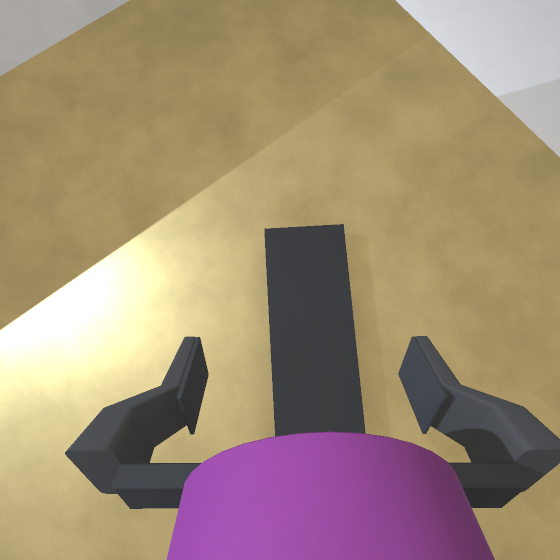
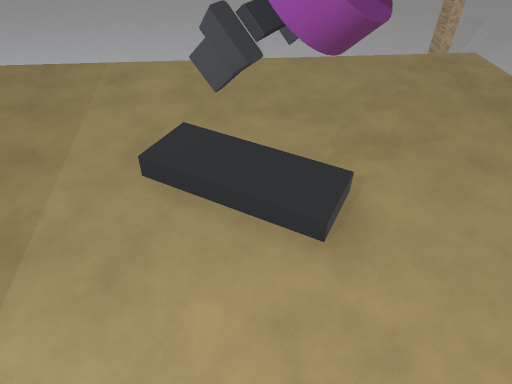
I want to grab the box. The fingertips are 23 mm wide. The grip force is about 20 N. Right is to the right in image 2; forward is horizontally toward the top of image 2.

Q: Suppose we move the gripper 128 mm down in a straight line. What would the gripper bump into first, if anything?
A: The box
